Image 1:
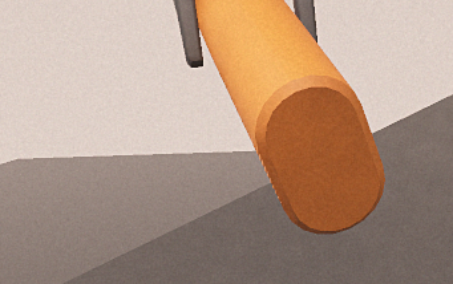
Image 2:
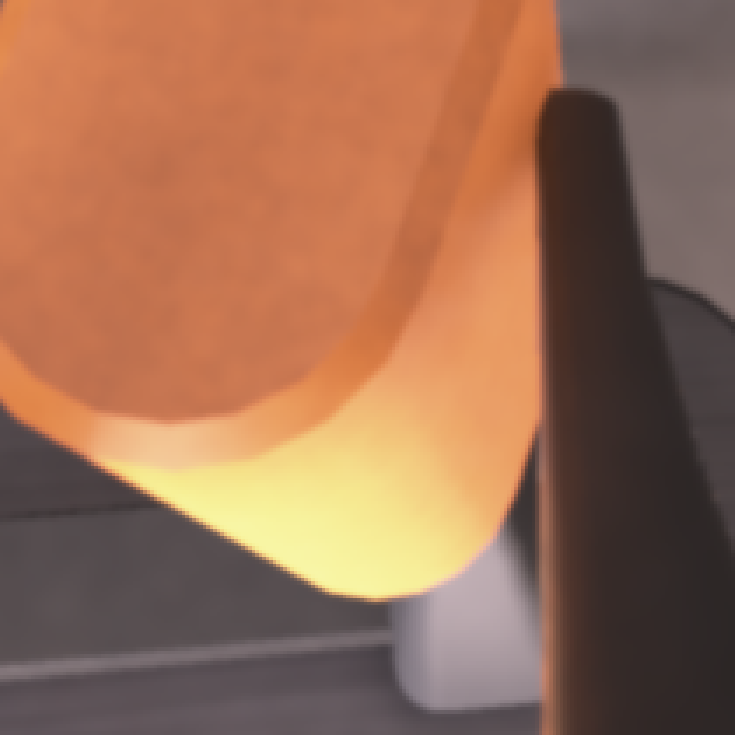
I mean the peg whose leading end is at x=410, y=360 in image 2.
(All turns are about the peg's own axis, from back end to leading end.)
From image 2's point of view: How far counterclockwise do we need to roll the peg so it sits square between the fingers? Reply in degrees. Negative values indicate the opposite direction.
17
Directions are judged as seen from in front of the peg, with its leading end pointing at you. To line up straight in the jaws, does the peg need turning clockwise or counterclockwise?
clockwise
